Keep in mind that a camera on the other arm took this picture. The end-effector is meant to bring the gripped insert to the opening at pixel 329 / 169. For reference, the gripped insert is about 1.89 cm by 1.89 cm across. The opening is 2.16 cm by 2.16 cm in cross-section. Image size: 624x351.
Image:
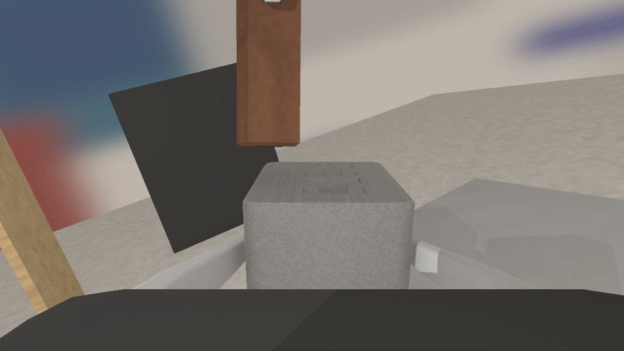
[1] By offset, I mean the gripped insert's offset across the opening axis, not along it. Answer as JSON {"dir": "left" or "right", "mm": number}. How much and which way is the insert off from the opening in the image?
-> {"dir": "left", "mm": 25}
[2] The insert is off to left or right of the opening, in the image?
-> Left
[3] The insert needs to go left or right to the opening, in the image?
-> Right
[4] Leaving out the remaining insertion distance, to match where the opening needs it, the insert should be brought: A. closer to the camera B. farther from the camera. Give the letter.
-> B
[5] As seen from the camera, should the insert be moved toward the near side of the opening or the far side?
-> far
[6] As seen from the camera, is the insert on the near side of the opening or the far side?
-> near
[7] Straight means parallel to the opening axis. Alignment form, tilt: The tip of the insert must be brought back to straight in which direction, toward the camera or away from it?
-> The tip must be brought back 11° away from the camera.
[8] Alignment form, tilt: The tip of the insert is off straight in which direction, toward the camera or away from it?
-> The tip is off straight by 11° toward the camera.
